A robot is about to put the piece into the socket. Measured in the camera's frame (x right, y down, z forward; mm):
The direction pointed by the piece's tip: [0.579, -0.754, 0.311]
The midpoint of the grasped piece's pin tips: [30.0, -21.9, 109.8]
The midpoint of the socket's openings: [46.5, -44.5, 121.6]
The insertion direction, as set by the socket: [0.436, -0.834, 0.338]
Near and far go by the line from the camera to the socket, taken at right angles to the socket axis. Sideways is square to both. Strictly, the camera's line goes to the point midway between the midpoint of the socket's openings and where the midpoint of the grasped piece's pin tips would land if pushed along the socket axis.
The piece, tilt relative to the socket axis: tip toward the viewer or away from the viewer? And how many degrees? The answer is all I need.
Away, 1°
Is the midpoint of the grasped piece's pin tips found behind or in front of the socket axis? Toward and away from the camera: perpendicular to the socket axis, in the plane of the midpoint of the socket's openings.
In front
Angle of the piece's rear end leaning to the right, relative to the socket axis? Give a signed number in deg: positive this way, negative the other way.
-10
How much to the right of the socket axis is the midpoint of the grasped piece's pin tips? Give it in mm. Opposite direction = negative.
-3.8
